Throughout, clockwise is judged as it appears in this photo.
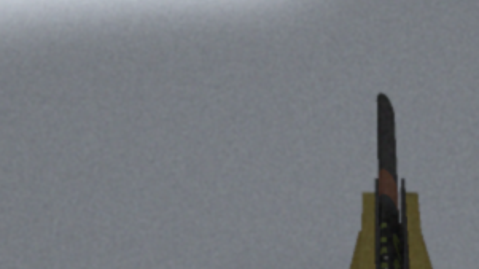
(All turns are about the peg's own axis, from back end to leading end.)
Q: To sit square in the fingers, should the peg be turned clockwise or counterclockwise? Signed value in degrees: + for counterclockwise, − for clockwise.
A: -17.5

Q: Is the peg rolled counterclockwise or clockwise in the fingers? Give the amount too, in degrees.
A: 17.5 degrees counterclockwise
